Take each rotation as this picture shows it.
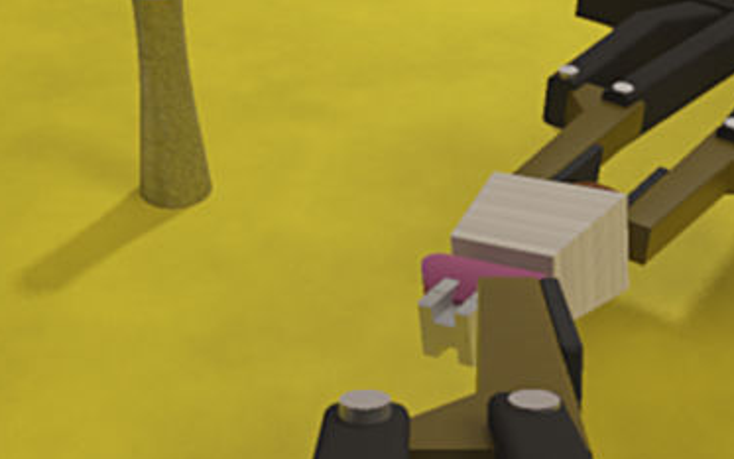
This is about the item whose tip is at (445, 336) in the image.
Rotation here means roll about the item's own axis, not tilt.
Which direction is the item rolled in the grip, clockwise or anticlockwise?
Anticlockwise

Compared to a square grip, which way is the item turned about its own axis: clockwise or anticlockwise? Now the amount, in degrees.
10° anticlockwise
